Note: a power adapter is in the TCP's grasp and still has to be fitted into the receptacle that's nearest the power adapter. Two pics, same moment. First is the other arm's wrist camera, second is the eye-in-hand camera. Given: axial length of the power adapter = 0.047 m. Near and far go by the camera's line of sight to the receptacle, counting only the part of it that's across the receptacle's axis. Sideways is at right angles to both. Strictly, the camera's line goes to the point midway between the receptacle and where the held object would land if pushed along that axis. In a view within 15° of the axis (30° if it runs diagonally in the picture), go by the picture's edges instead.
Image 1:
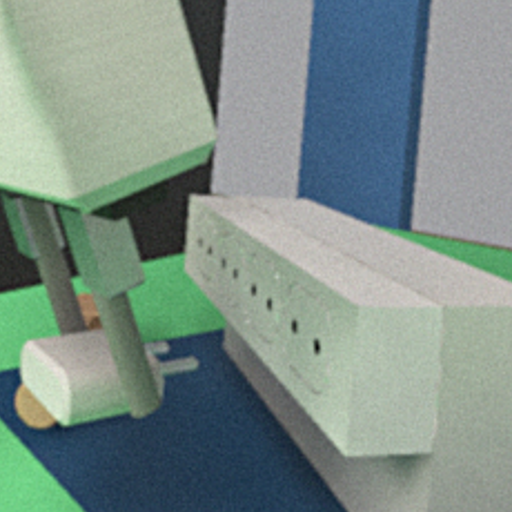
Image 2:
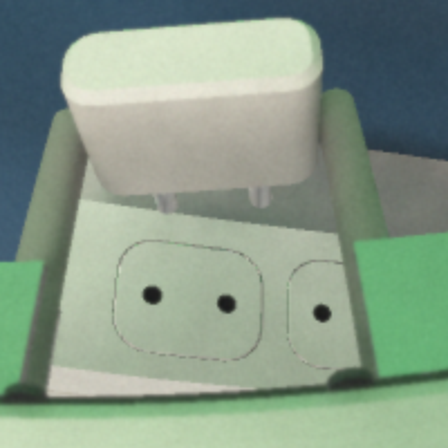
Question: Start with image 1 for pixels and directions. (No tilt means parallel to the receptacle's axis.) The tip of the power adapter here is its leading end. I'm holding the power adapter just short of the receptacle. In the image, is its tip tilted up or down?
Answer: Up
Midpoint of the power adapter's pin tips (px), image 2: (214, 203)
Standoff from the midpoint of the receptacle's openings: 45.0 mm

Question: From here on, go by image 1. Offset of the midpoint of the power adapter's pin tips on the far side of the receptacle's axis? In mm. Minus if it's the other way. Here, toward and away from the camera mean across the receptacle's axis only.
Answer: -1.2

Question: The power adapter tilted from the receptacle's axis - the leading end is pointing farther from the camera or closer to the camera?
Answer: Farther
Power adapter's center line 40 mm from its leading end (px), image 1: (63, 376)
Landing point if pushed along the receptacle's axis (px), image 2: (178, 278)
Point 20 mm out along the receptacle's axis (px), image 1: (250, 336)

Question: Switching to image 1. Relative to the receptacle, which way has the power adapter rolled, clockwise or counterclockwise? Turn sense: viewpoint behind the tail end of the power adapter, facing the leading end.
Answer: Counterclockwise

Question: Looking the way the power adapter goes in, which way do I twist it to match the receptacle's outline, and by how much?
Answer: Clockwise, 5°
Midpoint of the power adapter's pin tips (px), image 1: (180, 355)
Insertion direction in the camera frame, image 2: [-0.23, 0.56, 0.80]
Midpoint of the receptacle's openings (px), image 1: (305, 336)
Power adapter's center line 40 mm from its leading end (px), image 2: (193, 82)

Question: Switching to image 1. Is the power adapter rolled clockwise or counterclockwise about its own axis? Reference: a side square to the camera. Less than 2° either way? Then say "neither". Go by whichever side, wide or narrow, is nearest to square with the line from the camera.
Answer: Clockwise
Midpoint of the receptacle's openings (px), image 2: (189, 299)
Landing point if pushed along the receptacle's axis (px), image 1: (307, 354)

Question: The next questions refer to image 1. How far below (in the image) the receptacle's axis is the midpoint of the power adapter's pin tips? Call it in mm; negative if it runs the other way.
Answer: +6.0

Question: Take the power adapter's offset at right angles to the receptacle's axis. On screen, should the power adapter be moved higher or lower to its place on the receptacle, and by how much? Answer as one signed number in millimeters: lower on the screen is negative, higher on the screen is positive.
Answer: +6.0 mm

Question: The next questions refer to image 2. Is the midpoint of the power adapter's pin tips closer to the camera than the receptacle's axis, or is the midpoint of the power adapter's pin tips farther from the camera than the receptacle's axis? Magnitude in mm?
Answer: Farther, 3.6 mm

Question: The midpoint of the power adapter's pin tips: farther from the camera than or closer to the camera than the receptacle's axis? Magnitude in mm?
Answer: Farther, 3.6 mm
